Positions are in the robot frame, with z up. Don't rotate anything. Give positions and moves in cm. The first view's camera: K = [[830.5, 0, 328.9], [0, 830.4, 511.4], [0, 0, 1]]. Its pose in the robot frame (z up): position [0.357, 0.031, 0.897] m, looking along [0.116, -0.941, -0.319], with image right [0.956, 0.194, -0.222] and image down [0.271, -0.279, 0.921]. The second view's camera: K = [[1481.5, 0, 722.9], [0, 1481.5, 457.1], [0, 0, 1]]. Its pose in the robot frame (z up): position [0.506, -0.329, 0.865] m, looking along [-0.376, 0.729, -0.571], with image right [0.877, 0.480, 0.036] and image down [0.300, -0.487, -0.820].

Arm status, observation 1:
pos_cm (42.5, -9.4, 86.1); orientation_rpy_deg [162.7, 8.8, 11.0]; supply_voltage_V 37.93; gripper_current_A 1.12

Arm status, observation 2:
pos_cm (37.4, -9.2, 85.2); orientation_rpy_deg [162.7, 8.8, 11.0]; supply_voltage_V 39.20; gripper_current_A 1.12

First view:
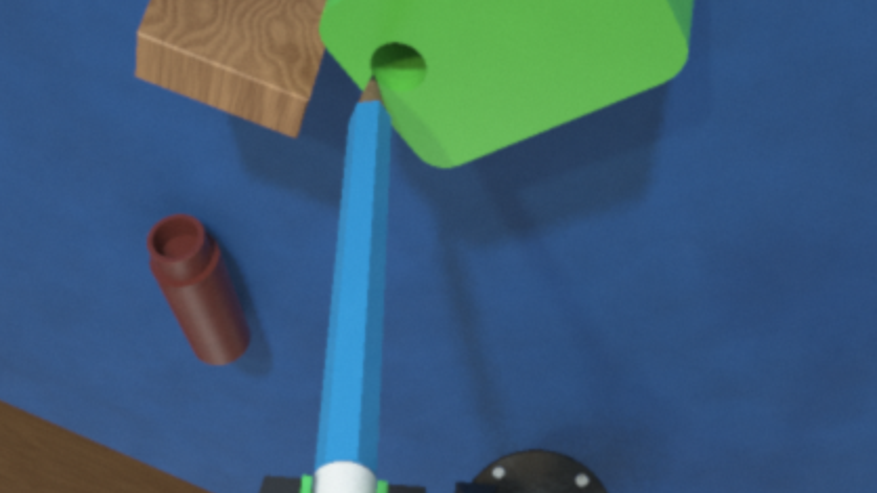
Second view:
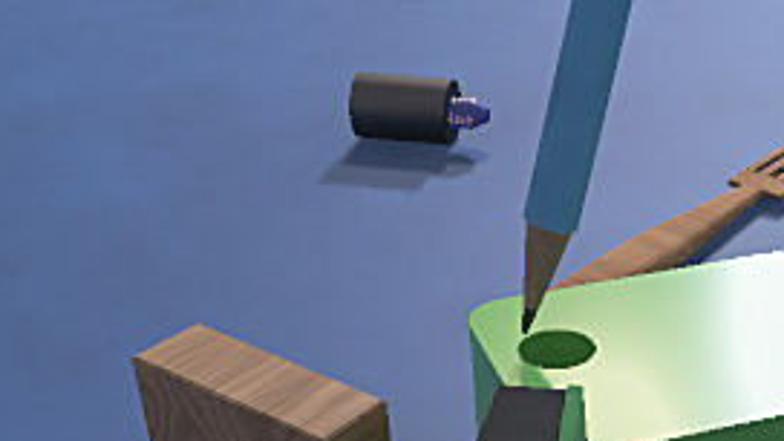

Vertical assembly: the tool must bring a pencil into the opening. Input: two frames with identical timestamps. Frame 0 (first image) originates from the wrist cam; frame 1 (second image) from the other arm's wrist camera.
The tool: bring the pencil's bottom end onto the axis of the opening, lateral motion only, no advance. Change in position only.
(0.5, 0.2, 0.0)

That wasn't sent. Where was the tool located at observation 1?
(42.5, -9.4, 86.1)

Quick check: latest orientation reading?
[162.7, 8.8, 11.0]
